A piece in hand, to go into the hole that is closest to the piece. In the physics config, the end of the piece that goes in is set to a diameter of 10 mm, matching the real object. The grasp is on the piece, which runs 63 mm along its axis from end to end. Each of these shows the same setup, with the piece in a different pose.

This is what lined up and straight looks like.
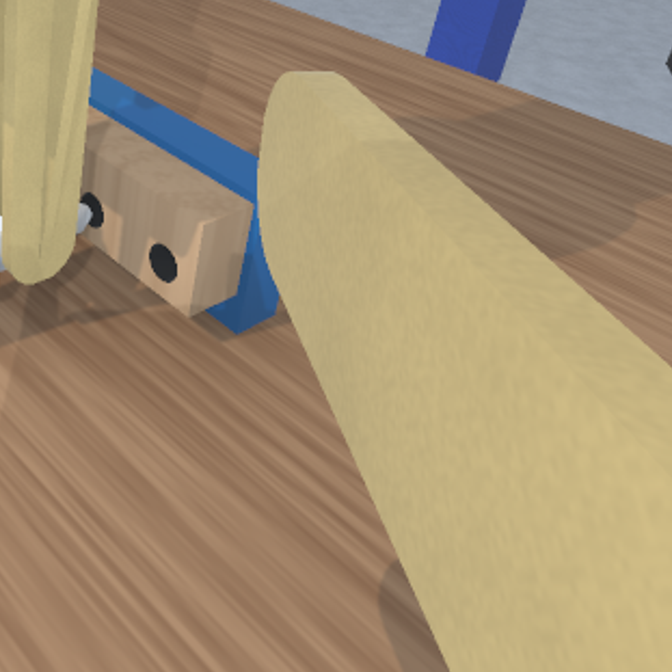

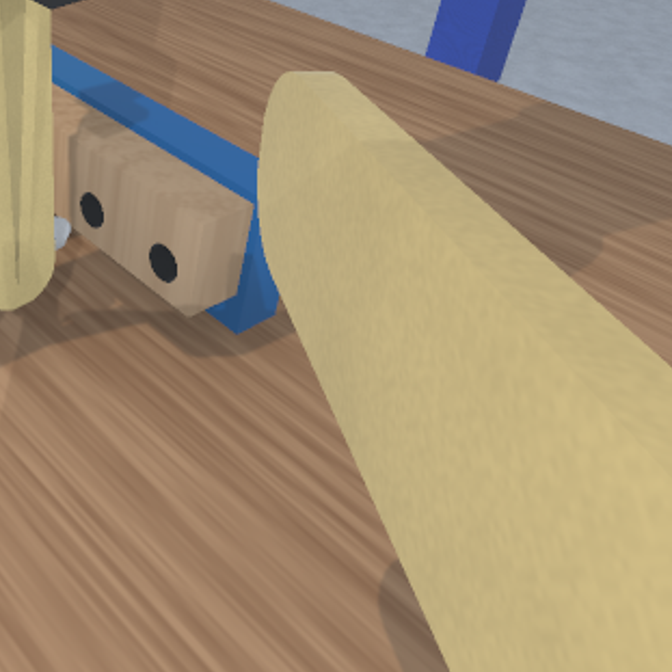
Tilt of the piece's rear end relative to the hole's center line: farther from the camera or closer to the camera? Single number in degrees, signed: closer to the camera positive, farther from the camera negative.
+2.3
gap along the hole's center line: 10 mm

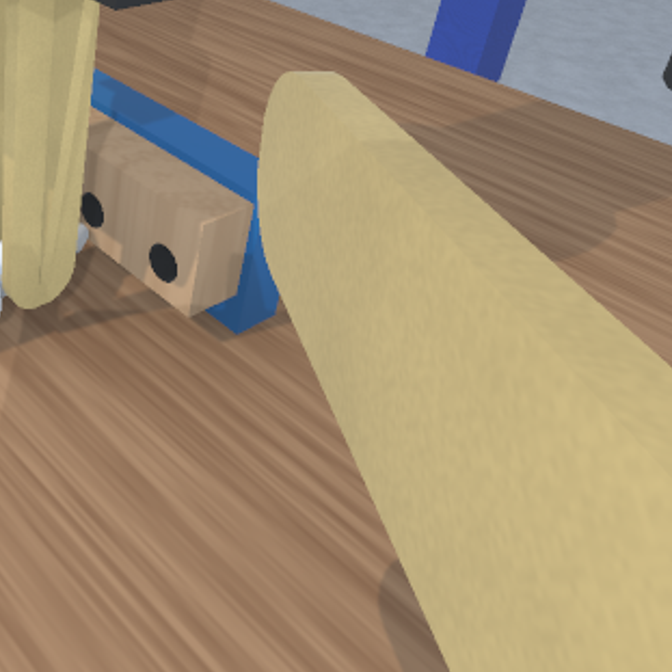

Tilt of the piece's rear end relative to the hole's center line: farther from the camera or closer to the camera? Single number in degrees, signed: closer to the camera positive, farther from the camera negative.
+0.4
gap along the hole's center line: 3 mm

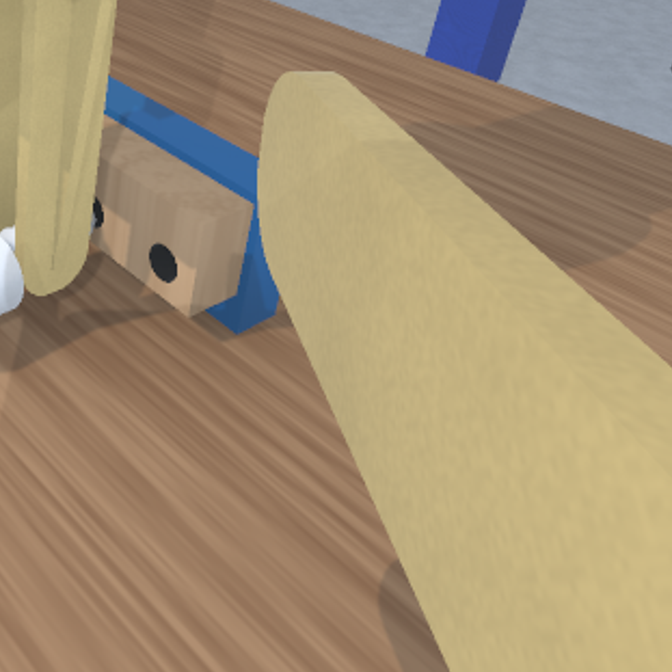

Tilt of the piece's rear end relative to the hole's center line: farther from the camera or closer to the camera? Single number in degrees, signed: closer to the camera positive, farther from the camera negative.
+7.6
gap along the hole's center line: 1 mm

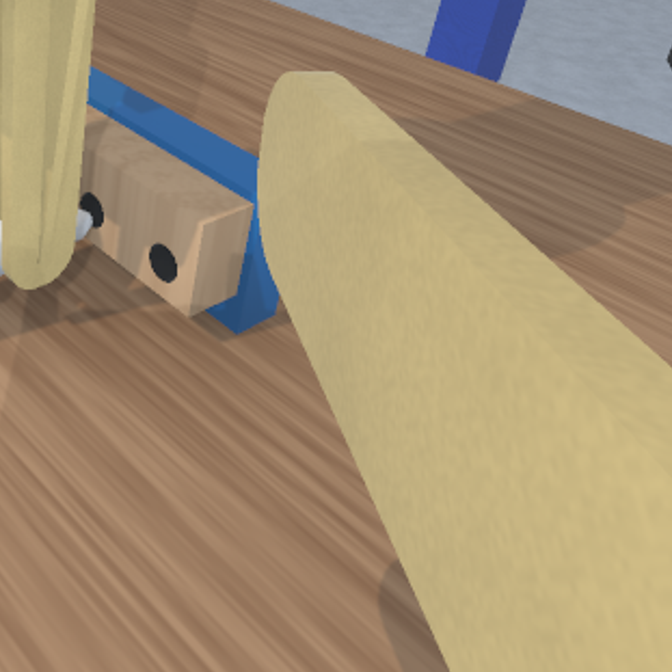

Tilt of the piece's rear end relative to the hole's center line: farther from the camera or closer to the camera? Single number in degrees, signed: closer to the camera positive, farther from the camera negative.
-1.5
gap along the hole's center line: 1 mm

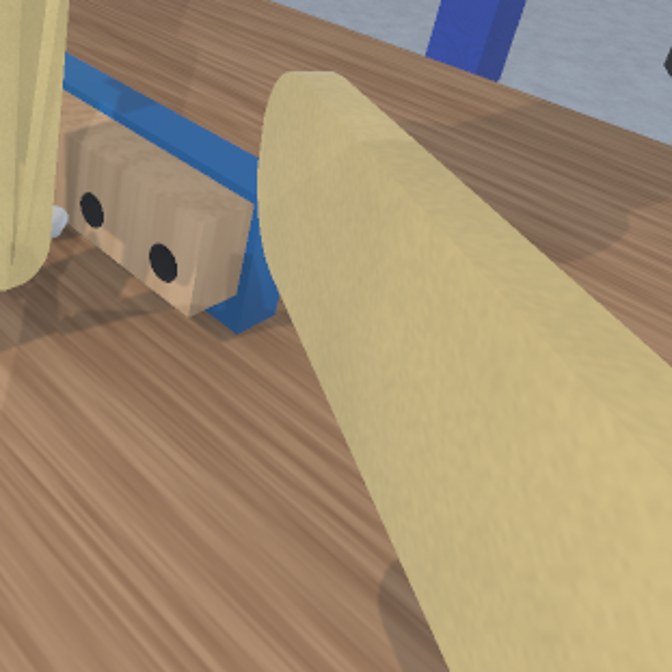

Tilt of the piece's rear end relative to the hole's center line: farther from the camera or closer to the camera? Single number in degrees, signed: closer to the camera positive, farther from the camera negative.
+0.5
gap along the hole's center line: 11 mm

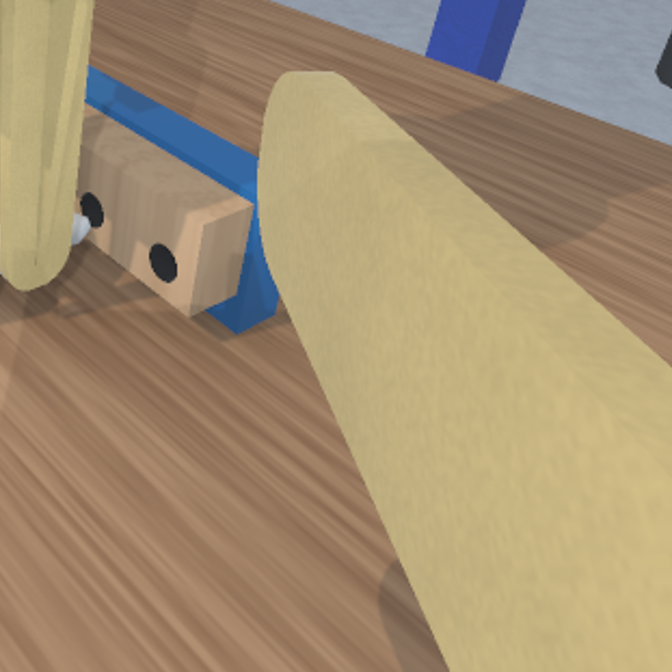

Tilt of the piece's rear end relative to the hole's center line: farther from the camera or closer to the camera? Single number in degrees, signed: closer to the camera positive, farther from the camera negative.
-4.9
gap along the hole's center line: 0 mm

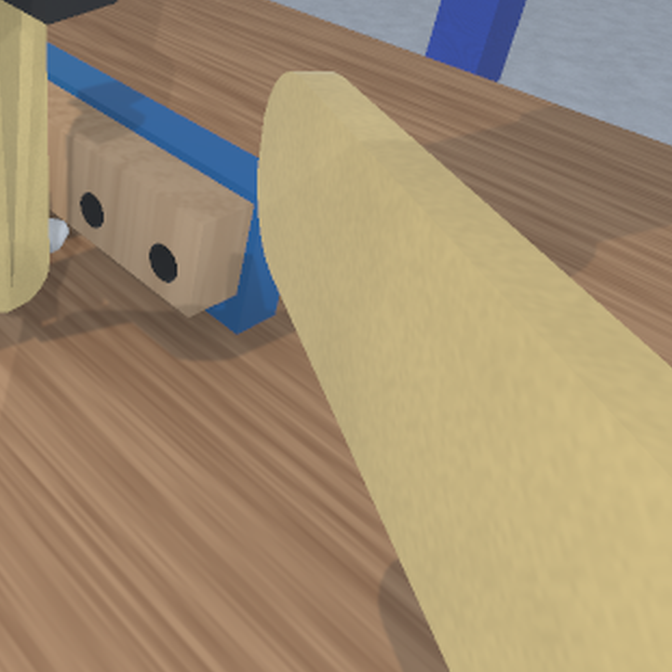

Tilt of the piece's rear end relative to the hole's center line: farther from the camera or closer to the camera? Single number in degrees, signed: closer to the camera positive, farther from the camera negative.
-3.7
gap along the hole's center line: 11 mm
